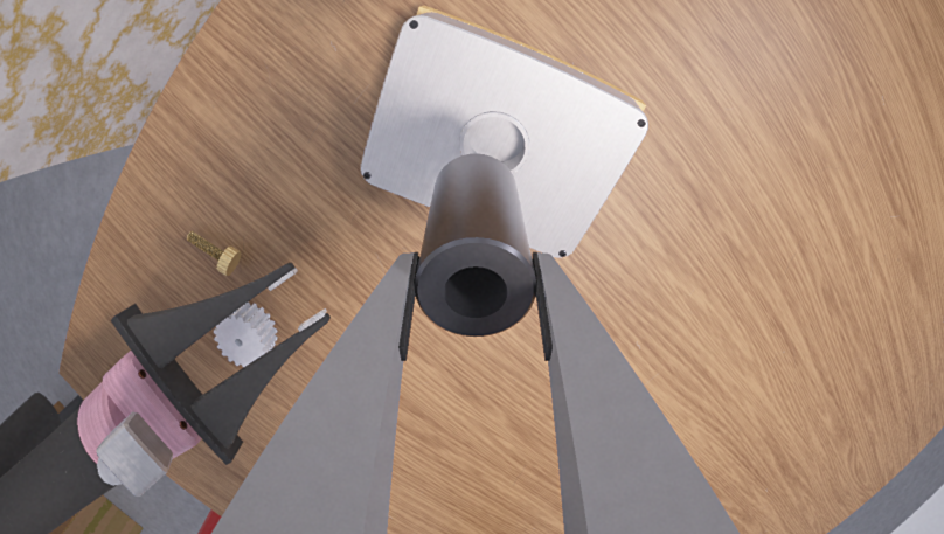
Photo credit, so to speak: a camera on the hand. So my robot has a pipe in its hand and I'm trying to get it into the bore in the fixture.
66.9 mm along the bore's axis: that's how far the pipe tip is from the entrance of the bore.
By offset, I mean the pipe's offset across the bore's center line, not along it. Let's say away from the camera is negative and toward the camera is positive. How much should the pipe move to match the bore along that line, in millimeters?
-7.8 mm
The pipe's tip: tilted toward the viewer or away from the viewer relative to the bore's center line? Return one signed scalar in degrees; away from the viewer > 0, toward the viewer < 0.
6
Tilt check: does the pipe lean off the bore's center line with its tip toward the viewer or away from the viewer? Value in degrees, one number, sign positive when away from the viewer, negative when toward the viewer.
6
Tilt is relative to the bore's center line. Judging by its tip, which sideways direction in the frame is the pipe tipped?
Left
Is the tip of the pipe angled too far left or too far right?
Too far left
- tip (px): (475, 192)
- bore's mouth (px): (494, 146)
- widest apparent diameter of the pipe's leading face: 83 px
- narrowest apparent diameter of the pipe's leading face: 75 px
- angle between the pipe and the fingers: 7 degrees
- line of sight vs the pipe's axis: 23 degrees
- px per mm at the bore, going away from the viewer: 1.9
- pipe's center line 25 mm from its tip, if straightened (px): (464, 230)
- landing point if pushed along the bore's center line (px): (493, 130)
